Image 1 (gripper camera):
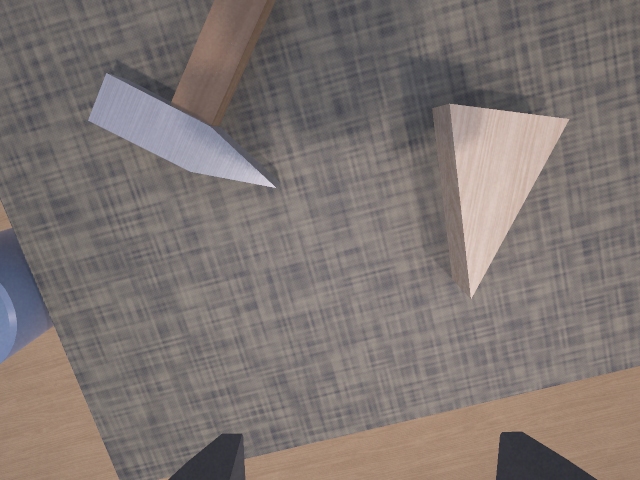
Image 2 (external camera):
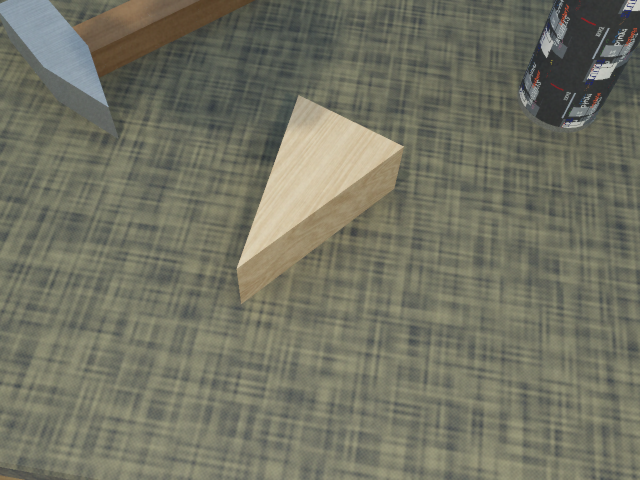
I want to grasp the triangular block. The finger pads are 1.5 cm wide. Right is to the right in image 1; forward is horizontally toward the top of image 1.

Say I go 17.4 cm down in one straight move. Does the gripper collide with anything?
No
